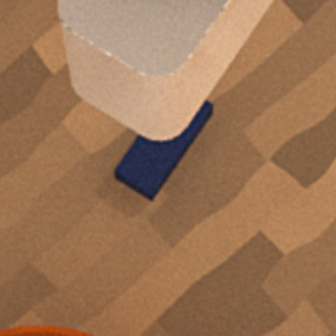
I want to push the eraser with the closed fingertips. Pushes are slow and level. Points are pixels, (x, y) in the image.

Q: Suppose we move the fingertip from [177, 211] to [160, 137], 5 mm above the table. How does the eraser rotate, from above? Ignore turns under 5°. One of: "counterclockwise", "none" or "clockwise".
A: clockwise
